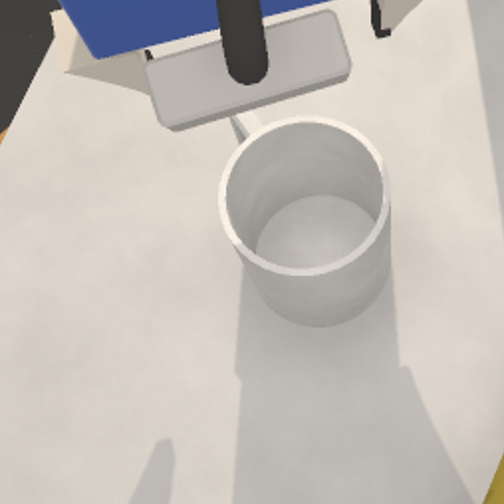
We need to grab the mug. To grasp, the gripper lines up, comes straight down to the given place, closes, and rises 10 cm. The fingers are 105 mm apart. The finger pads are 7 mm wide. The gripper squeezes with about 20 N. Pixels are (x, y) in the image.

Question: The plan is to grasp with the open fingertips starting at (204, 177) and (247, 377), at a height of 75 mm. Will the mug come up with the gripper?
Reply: No
